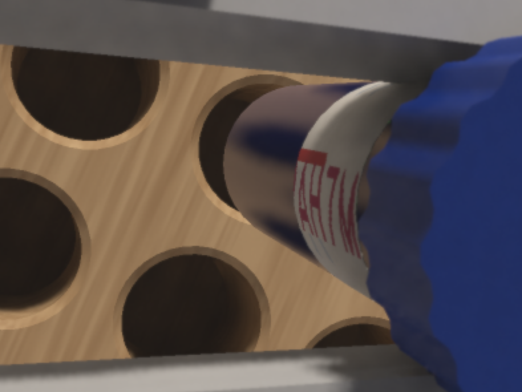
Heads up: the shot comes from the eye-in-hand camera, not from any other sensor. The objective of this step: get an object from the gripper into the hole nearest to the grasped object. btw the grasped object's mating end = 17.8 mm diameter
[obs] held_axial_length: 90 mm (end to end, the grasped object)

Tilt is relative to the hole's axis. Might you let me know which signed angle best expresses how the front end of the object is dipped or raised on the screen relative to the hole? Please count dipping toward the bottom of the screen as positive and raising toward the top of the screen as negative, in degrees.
-3°
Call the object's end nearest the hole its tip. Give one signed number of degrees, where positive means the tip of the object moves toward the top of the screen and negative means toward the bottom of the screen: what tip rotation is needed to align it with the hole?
-3
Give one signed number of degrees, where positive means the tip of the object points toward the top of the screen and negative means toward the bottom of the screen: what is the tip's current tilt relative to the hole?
3
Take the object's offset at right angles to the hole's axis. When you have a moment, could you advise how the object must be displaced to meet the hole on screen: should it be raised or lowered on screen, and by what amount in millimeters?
Raised, 2.3 mm
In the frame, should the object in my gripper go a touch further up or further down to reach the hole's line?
up
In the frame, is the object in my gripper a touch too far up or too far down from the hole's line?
down
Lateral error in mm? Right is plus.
-2.3 mm
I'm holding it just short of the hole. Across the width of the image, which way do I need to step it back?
To the right.
